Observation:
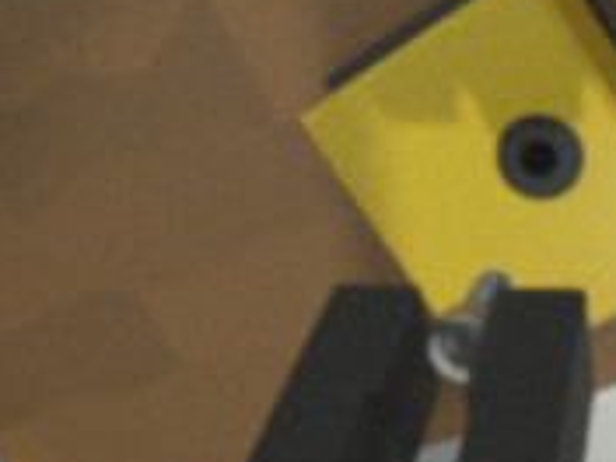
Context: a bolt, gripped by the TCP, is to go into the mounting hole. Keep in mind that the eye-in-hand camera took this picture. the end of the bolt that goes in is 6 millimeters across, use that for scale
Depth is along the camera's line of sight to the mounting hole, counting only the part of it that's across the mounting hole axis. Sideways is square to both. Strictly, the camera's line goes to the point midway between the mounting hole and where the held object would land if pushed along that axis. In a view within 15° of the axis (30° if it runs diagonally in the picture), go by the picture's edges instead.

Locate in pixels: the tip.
(495, 287)

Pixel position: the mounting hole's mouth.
(538, 158)

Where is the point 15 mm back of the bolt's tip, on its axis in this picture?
(472, 328)

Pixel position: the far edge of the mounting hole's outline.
(530, 175)

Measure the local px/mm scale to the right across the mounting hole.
5.7

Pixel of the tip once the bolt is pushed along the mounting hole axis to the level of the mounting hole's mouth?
(534, 203)

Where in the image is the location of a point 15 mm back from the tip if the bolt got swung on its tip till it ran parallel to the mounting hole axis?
(473, 334)

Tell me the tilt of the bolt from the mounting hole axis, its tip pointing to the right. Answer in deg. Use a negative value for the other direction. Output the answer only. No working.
2

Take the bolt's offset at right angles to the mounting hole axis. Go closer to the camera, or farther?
Closer.

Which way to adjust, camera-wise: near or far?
Near.

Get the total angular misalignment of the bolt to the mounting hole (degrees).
4
